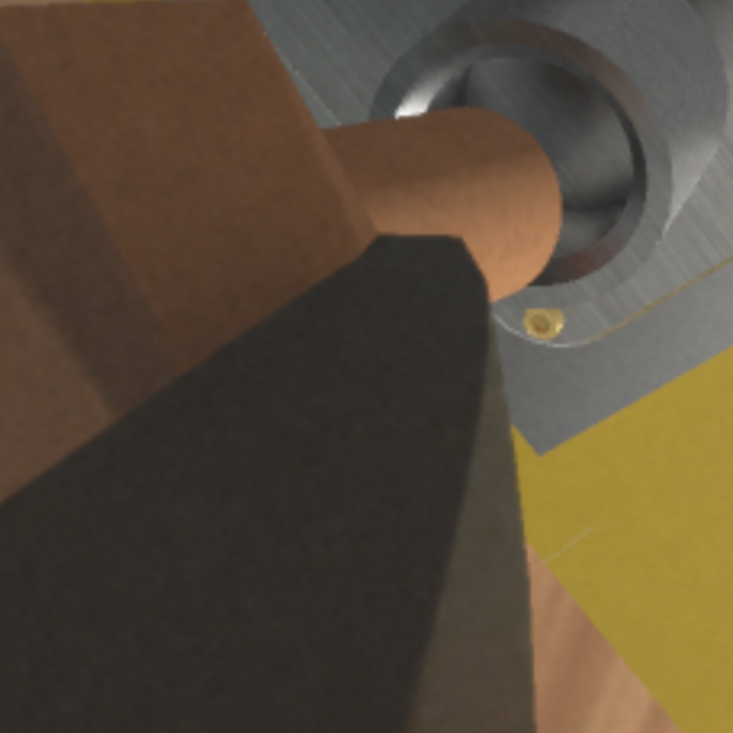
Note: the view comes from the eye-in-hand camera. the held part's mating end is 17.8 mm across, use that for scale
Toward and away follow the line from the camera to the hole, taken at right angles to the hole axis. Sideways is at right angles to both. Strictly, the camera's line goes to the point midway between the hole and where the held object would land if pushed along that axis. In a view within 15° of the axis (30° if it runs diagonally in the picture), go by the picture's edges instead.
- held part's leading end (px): [470, 204]
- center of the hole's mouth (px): [518, 168]
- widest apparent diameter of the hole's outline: 225 px
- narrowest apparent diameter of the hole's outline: 193 px
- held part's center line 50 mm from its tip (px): [75, 310]
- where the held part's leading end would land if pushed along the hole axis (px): [496, 176]
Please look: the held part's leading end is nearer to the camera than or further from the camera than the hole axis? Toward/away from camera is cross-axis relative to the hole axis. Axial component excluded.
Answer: further
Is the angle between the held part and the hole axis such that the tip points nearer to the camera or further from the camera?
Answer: further
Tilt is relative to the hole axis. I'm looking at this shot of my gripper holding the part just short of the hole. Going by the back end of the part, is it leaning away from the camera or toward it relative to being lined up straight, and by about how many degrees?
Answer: Toward the camera, 6.5°
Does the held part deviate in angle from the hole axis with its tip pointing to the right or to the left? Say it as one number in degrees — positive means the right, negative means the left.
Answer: 16.2
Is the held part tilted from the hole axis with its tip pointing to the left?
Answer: no
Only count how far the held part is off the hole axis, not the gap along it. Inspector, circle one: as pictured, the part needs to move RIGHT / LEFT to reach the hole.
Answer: Right
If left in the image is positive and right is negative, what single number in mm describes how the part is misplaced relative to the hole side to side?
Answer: +1.0 mm
